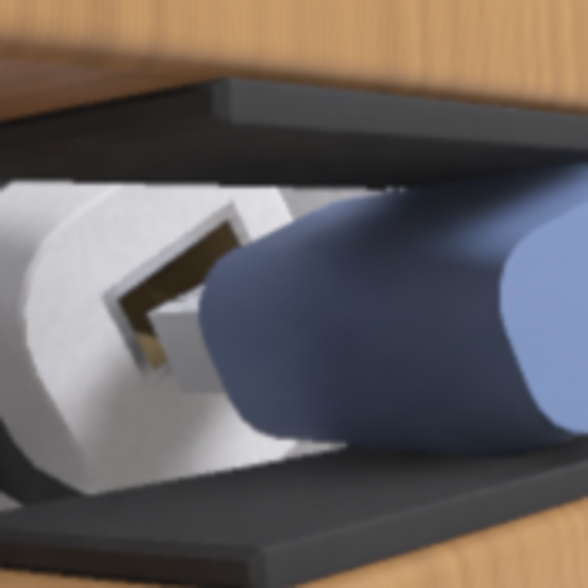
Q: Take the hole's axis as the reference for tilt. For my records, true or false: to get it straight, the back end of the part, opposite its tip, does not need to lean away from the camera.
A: False
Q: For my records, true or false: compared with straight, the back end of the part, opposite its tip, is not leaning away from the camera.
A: True
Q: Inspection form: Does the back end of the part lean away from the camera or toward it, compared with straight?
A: The back end leans 8° toward the camera.
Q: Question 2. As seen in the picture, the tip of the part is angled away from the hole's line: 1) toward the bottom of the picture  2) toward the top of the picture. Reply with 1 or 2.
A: 1
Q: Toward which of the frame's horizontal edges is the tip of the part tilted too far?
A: Toward the bottom edge
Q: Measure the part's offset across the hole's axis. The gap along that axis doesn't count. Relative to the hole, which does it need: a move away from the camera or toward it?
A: toward
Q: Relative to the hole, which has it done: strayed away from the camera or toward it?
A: away
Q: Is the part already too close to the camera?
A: No
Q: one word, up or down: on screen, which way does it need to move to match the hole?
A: up
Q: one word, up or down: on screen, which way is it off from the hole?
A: down
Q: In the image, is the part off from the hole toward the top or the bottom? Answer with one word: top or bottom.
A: bottom
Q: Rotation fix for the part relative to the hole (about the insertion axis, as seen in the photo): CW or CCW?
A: CCW
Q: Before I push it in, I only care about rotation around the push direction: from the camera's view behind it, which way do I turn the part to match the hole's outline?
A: Counterclockwise
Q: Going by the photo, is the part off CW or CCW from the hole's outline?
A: It's off 9° CW.
